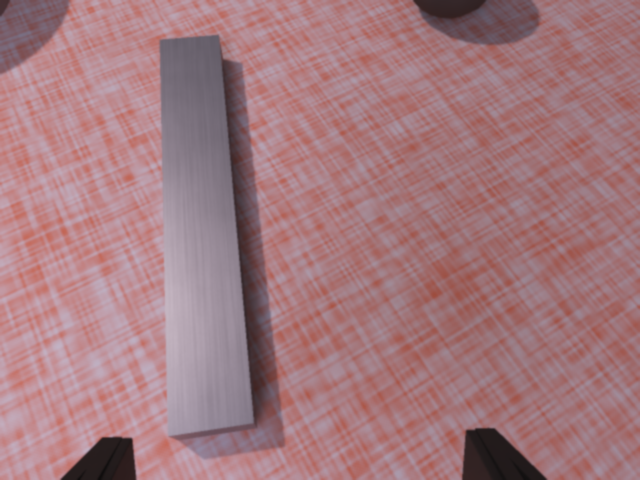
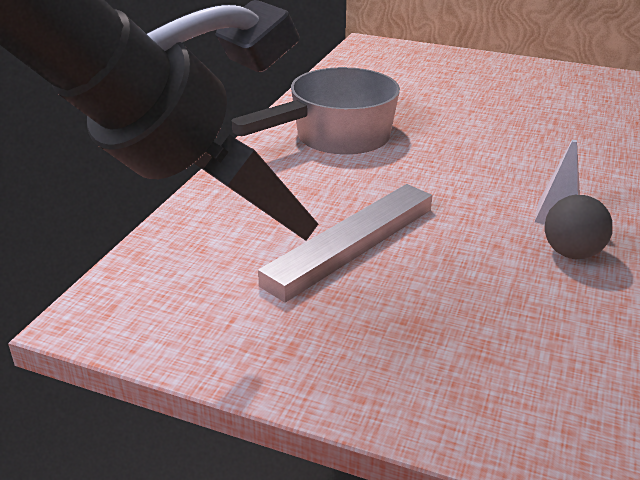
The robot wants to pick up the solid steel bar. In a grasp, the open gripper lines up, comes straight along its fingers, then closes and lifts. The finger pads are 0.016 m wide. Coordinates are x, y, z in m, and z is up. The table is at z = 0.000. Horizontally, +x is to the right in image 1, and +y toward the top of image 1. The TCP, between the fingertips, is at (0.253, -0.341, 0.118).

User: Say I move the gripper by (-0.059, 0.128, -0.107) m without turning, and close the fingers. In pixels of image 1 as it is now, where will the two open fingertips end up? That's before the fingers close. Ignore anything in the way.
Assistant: (119, 206) and (264, 205)

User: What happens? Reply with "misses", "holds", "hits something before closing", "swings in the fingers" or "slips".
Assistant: holds
